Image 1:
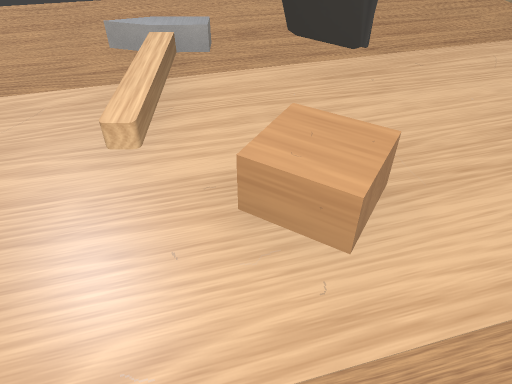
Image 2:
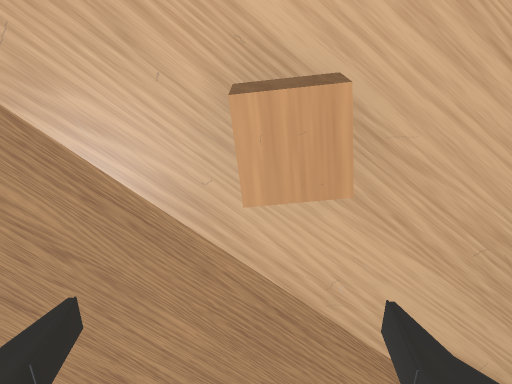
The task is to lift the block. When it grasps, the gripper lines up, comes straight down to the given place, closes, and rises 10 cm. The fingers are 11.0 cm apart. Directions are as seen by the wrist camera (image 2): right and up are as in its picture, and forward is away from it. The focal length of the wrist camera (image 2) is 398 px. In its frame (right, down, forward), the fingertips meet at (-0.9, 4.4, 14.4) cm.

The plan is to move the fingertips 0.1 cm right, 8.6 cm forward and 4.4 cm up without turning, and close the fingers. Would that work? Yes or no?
No
